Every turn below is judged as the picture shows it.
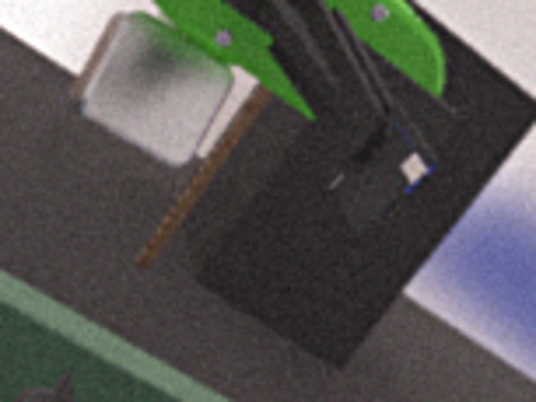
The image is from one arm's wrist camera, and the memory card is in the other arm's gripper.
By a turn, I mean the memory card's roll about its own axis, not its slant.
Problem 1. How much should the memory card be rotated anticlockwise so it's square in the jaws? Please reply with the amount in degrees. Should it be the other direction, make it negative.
6
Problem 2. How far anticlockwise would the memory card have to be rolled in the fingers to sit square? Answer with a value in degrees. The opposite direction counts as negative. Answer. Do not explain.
6
